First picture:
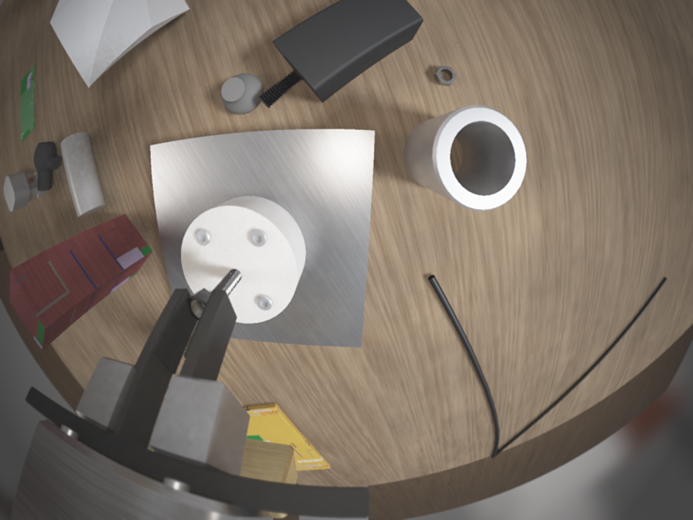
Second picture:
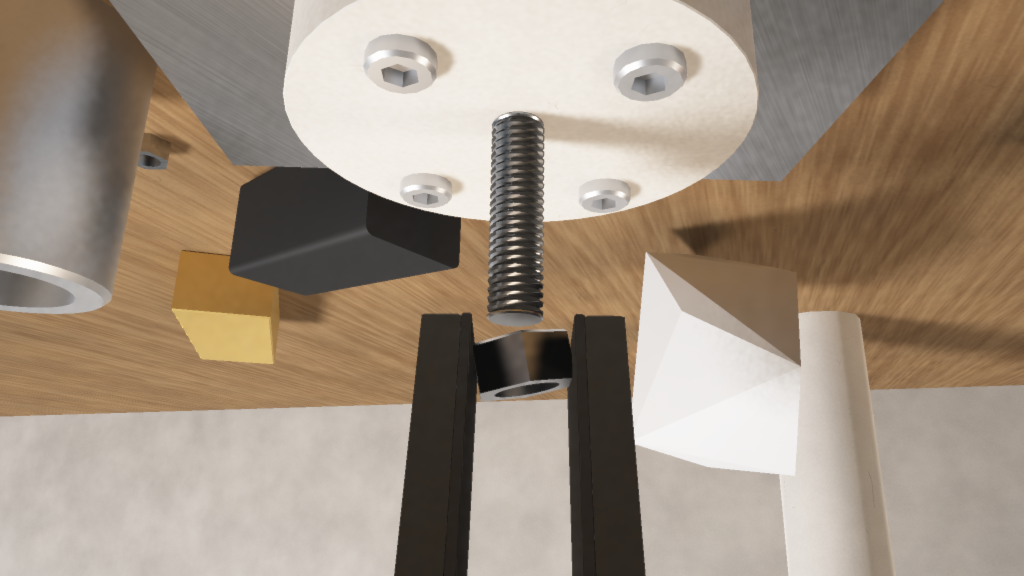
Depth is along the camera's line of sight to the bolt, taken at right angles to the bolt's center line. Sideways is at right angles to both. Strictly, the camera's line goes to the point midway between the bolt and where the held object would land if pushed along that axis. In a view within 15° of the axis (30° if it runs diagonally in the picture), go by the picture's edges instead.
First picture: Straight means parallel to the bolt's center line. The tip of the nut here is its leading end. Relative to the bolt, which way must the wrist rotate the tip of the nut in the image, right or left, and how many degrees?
Left, 8 degrees
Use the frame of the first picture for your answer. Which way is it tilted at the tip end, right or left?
right
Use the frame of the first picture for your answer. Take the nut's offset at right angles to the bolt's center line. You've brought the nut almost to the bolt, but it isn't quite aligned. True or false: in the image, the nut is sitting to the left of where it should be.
True
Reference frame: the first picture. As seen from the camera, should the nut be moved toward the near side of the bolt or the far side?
far
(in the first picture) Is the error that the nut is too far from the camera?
No
